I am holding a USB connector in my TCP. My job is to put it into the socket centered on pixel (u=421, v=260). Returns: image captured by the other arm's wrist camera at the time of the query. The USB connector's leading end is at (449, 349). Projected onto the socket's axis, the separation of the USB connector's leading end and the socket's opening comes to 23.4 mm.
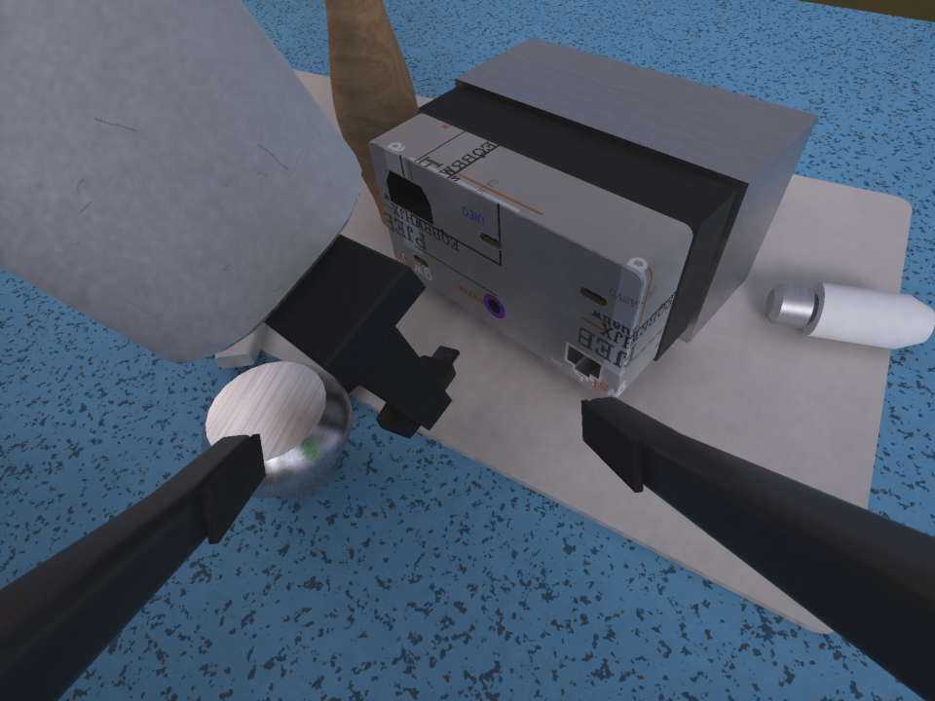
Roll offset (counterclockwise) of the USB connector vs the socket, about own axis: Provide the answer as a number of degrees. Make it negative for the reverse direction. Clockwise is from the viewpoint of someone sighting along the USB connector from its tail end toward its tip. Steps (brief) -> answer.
Across its tip, its midline runs from (439, 347) to (460, 352)
Matched to the socket, that would run from (439, 345) to (460, 353)
So it's rolled about 10° counterclockwise
Answer: +10
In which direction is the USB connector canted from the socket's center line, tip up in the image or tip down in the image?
up
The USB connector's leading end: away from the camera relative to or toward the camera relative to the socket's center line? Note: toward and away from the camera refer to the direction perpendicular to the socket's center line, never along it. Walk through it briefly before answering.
Tip at (449, 349), socket at (421, 260)
Gap along the axis ≈ 23.4 mm
Pushed straight in, it lands at (496, 310)
Its miss has a component of 30.3 px toward the camera
Scale that way ≈ 1.27 px/mm
Offset = 30.3 / 1.27 = 23.9 mm
Answer: toward
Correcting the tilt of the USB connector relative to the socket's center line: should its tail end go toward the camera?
no
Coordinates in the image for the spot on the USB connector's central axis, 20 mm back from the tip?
(418, 393)
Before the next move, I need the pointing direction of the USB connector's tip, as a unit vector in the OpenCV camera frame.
[0.48, -0.69, 0.54]
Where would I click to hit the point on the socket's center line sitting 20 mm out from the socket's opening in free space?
(381, 288)
